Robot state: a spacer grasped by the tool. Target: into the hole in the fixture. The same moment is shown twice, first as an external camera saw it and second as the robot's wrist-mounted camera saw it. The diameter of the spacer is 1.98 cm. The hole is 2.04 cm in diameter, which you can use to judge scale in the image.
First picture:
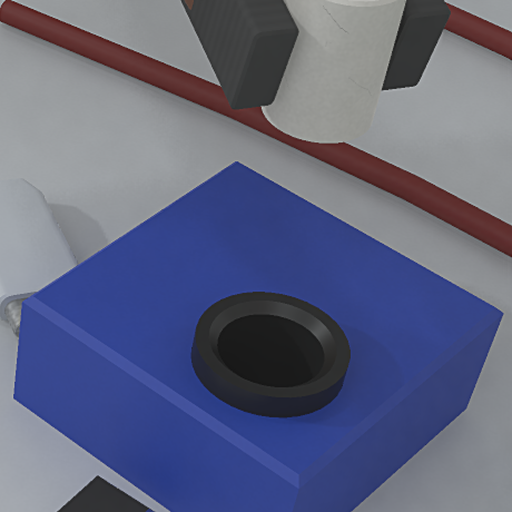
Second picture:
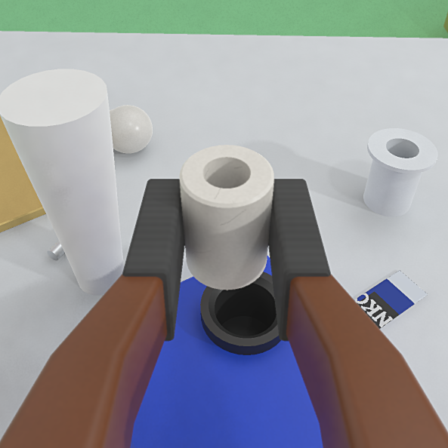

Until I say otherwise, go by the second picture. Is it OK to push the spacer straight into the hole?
No. Shift the spacer 6 mm right and 15 mm farther from the camera. Then push it straight in.
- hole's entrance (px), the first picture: (272, 342)
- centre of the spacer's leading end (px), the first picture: (316, 110)
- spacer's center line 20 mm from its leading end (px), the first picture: (341, 10)
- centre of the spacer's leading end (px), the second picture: (226, 256)
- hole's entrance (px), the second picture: (245, 304)
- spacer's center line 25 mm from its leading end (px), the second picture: (226, 180)
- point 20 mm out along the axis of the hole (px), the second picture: (247, 265)
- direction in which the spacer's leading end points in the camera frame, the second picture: [0.00, 0.75, 0.66]
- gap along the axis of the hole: 42 mm
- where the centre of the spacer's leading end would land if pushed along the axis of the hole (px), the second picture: (226, 345)
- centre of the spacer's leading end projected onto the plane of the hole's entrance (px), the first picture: (273, 288)
